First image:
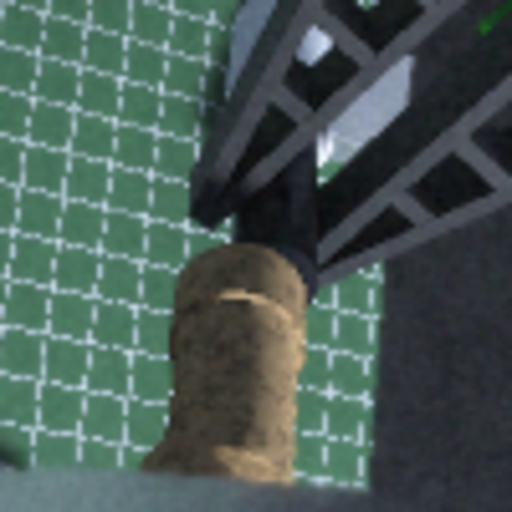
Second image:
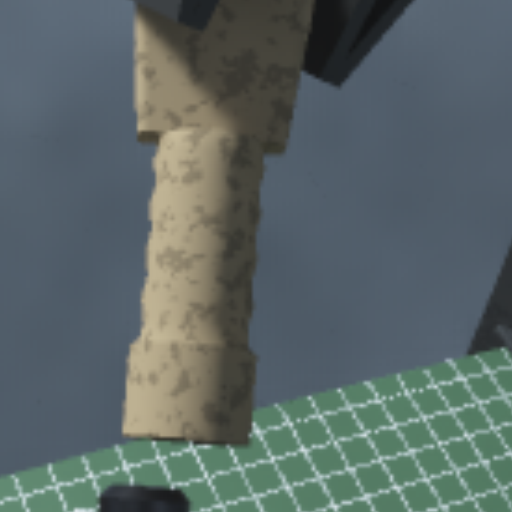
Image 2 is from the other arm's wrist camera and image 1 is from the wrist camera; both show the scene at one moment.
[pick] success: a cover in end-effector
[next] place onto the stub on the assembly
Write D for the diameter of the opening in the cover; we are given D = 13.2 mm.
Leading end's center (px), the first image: (240, 296)
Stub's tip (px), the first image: (272, 289)
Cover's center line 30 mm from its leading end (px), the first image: (230, 430)
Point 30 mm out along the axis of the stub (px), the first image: (268, 418)
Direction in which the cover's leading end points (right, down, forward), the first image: [0.00, -0.60, 0.80]
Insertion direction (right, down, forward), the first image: [0.00, -0.60, 0.80]
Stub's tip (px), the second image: (146, 485)
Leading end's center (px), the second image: (186, 442)
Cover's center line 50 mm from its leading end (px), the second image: (215, 91)
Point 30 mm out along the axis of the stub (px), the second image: (163, 267)
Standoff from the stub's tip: 6 mm
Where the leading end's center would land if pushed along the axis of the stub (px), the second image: (182, 488)
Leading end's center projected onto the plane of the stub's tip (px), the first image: (241, 272)
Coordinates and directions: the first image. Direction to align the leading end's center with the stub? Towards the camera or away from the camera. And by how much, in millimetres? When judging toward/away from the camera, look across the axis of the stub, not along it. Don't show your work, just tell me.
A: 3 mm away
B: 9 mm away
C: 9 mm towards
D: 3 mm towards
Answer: A
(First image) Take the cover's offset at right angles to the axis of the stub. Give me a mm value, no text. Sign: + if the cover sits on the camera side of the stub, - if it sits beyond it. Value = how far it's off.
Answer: 3
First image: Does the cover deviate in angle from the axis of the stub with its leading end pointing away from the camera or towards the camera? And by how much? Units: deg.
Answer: 0°
